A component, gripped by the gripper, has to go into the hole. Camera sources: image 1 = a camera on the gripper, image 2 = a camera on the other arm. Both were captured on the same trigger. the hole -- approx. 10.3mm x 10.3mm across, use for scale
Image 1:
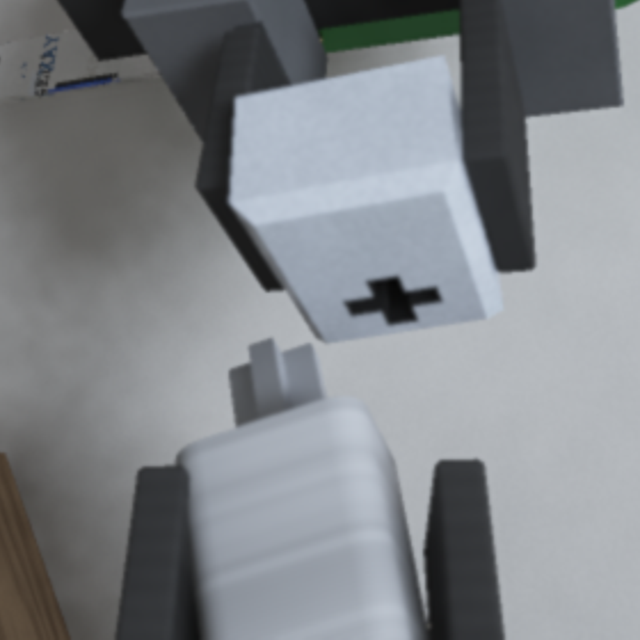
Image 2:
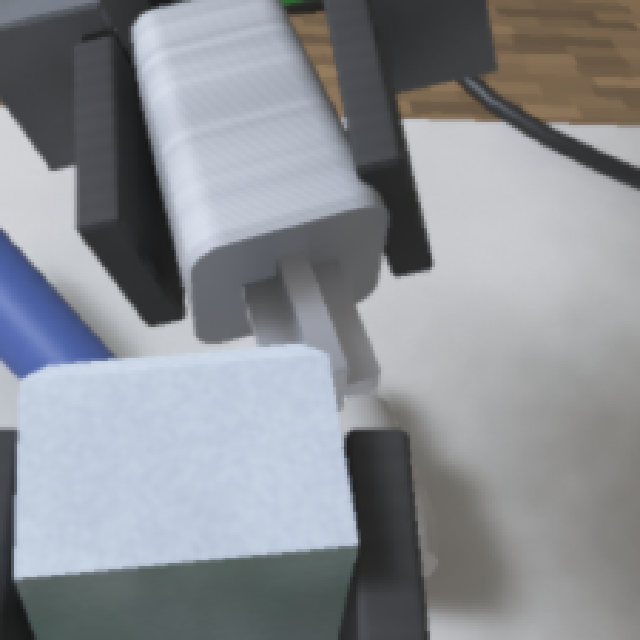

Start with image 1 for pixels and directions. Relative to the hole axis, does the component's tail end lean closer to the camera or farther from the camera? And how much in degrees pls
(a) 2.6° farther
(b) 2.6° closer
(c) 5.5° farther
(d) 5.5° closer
d
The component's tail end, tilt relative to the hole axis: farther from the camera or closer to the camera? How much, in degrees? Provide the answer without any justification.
5.5° closer
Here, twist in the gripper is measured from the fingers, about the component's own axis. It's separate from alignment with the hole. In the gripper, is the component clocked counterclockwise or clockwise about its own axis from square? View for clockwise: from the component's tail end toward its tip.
counterclockwise
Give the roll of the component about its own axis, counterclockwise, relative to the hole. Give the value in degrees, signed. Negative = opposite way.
-1.4
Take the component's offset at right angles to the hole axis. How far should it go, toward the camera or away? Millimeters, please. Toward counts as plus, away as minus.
+4.5 mm
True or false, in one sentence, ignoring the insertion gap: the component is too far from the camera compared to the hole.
True, it is too far from the camera.
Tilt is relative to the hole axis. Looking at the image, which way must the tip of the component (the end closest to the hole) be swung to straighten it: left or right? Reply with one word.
right
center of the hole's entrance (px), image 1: [393, 301]
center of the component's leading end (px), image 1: [273, 361]
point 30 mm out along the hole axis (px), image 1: [412, 586]
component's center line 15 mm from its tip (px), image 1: [295, 487]
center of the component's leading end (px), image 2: [331, 395]
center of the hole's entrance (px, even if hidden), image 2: [179, 456]
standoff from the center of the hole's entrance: 4.7 mm
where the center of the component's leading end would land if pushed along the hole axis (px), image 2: [339, 445]
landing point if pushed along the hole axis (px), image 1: [274, 324]
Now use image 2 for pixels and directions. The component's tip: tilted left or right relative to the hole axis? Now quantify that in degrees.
10.9° right
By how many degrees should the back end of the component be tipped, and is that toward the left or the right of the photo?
10.9°, toward the right.
